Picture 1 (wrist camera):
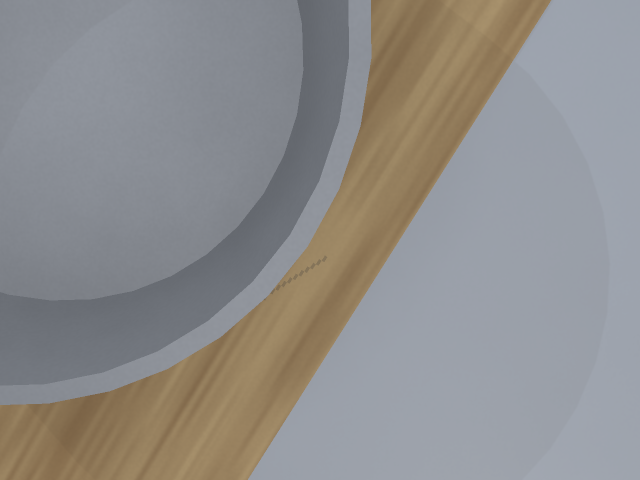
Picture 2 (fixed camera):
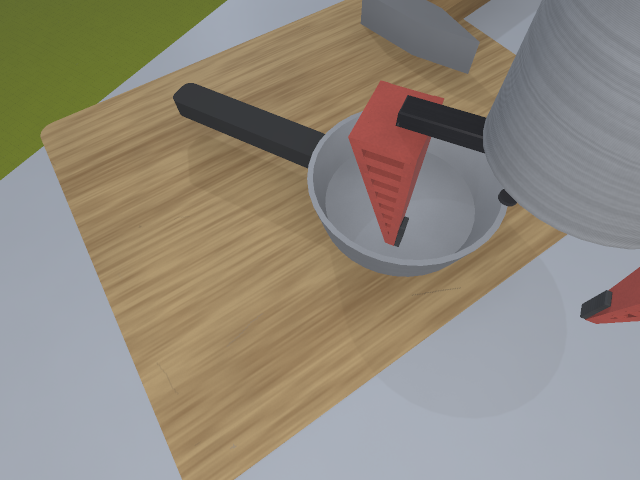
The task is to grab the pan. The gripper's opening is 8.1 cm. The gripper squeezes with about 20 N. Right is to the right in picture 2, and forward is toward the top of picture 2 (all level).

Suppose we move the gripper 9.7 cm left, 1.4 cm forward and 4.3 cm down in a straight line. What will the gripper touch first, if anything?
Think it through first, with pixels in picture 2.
Path of the gripper's tip: (485, 274) to (283, 282)
Height above the table: 6.0 cm to 1.8 cm
Nothing is in the way.
Answer: Nothing
